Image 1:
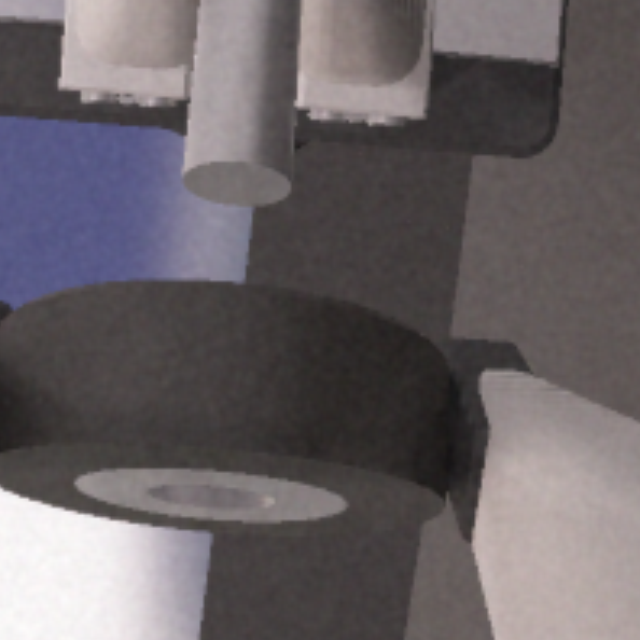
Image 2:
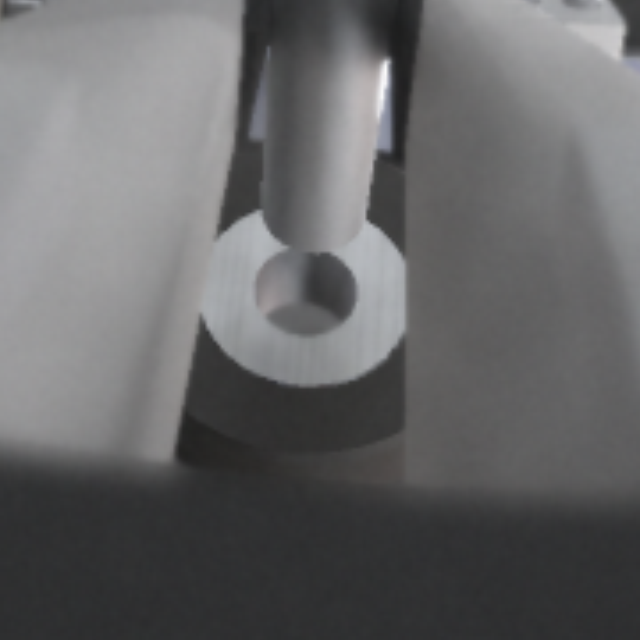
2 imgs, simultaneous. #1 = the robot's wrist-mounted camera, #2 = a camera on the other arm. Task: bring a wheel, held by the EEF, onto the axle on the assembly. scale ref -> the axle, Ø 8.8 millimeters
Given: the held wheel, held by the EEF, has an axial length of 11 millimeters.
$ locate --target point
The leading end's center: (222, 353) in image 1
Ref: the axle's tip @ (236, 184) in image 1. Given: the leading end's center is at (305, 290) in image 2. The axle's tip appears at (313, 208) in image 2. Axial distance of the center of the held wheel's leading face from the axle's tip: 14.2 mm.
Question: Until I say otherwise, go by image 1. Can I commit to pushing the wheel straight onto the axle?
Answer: Yes. It's lined up and straight, so slide it straight on.
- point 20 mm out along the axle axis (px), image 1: (216, 428)
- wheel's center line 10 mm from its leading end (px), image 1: (211, 482)
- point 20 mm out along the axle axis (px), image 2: (302, 319)
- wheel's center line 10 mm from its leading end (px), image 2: (301, 339)
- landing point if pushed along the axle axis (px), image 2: (313, 208)
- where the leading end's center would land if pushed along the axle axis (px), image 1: (236, 184)
